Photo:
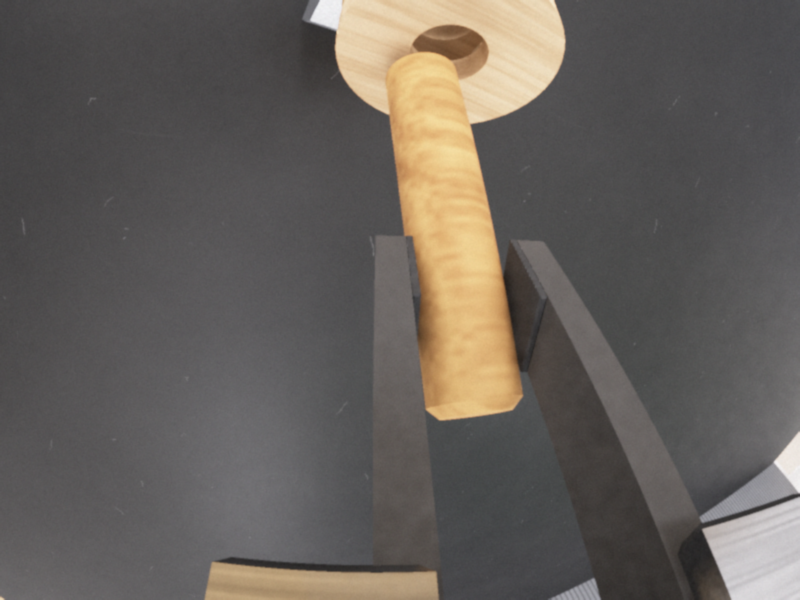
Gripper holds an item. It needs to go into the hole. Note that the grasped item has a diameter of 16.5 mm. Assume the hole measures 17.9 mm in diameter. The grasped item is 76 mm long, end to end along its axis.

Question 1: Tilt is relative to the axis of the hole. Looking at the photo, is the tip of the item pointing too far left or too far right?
It's pointing too far left.

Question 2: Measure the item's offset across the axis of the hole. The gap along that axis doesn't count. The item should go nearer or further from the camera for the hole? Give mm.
Nearer, 4.7 mm.

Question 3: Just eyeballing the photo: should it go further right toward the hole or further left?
It should go further right.
